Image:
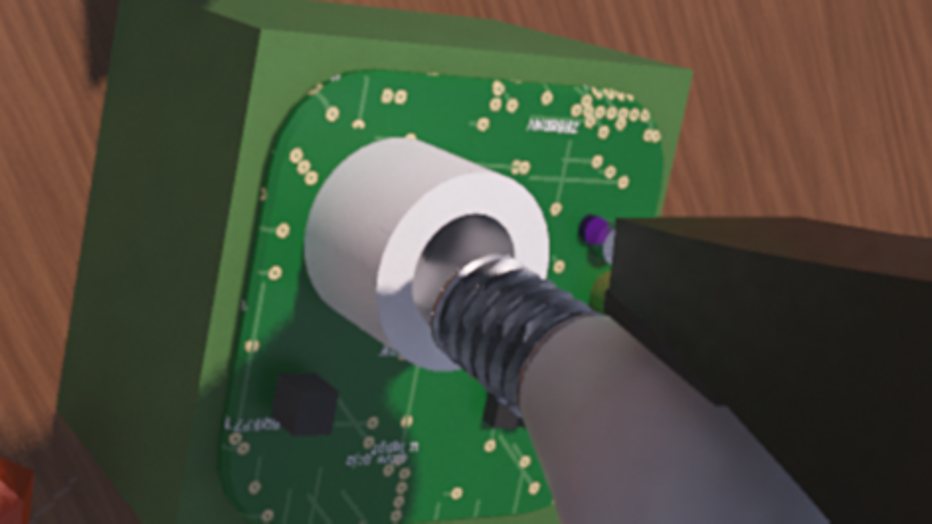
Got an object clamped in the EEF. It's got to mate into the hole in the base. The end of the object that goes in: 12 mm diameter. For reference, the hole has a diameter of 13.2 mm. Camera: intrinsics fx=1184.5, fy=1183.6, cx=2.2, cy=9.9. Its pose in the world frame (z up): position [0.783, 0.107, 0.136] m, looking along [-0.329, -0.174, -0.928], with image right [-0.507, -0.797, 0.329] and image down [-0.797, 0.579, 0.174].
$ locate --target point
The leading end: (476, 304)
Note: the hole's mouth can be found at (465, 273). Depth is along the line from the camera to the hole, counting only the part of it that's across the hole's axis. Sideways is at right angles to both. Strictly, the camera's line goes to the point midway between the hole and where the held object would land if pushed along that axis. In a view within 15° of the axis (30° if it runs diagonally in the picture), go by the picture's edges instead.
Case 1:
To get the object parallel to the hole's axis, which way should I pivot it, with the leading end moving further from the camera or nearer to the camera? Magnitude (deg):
Further, 6°

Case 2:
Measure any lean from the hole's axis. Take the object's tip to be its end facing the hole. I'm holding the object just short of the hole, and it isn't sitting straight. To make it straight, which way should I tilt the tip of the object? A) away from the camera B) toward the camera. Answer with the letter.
A

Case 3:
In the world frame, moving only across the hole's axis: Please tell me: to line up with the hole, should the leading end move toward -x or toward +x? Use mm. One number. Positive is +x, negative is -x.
-2.2

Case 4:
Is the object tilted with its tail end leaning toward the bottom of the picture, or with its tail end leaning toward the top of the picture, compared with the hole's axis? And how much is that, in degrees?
Down, 6°

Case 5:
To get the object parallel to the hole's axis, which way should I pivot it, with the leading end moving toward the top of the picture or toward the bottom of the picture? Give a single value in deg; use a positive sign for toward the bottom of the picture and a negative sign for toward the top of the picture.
6

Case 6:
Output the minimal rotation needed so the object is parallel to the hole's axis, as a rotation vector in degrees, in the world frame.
[2, 8, 0]

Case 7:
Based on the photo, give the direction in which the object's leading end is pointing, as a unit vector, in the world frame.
[0.14, -0.04, -0.99]

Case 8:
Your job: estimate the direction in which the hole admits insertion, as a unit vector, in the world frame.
[0.00, 0.00, -1.00]

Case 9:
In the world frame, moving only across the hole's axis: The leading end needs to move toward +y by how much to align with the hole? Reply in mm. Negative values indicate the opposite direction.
-3.5

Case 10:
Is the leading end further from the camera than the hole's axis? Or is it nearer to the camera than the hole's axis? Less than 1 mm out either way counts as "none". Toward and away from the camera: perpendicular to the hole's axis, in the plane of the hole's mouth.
Nearer

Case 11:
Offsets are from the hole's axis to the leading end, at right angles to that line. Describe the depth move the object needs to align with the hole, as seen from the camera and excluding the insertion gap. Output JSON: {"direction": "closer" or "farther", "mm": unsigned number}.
{"direction": "farther", "mm": 3.5}
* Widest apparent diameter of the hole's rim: 126 px
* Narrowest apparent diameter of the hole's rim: 96 px
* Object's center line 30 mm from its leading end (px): (760, 513)
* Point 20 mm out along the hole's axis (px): (621, 358)
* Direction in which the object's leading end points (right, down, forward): [-0.37, -0.31, 0.88]
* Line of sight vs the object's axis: 54°
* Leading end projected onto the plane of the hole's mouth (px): (432, 278)
